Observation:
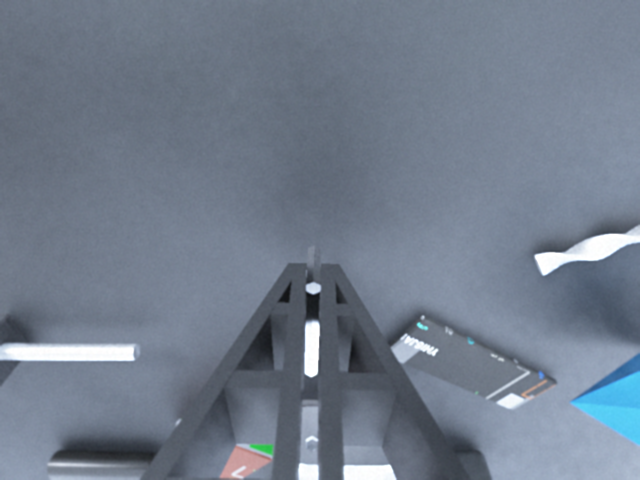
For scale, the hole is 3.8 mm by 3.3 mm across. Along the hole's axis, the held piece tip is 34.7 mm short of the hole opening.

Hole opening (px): x=312, y=444
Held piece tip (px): x=311, y=371
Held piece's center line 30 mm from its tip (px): x=313, y=286
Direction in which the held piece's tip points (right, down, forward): [-0.03, 0.81, 0.59]
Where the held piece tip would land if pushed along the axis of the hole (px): x=309, y=436
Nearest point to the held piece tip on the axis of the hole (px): x=314, y=378
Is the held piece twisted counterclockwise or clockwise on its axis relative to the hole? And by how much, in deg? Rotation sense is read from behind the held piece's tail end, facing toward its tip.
0°
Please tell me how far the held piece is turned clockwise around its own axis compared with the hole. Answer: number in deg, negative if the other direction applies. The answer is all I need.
0
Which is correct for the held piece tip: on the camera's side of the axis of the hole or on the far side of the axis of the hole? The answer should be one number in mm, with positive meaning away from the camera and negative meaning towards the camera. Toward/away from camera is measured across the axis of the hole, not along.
2.1
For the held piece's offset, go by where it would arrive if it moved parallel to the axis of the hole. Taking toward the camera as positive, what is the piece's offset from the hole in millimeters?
-2.1 mm
